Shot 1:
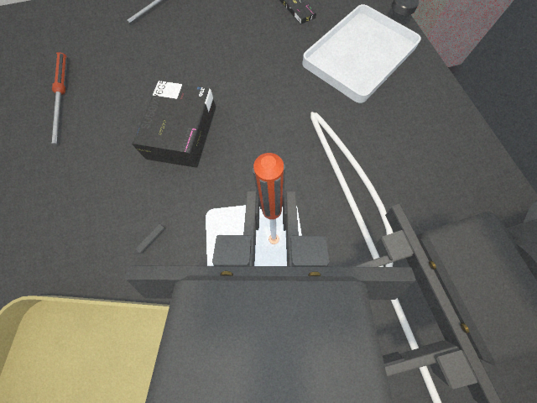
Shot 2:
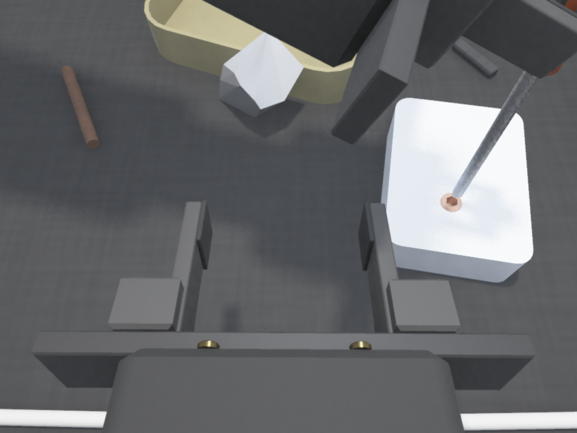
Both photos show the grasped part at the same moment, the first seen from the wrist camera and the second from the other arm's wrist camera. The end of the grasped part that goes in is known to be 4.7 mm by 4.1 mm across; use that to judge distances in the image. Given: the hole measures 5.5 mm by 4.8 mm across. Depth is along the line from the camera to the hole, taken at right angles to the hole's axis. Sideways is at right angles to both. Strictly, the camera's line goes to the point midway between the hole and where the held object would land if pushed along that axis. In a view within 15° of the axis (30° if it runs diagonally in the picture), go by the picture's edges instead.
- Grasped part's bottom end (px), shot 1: (273, 237)
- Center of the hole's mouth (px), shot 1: (274, 238)
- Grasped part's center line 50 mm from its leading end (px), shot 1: (272, 220)
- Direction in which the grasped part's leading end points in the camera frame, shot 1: [0.02, 0.35, 0.94]
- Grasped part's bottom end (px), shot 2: (456, 194)
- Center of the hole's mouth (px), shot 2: (451, 201)
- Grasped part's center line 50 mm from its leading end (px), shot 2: (506, 114)
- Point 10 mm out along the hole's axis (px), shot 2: (459, 189)
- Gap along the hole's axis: 5.9 mm
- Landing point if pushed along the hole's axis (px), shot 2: (452, 201)
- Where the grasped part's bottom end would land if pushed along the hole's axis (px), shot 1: (273, 238)

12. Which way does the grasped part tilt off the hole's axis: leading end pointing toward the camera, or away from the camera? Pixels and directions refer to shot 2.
Toward

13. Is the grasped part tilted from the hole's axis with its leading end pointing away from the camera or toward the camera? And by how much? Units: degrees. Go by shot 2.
Toward, 2°

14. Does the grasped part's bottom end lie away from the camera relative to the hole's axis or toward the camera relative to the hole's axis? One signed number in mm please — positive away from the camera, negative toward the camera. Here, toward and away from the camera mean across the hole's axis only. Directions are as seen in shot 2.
+0.3

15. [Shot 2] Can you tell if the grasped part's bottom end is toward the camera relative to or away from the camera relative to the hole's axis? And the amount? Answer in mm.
Away, 0.3 mm
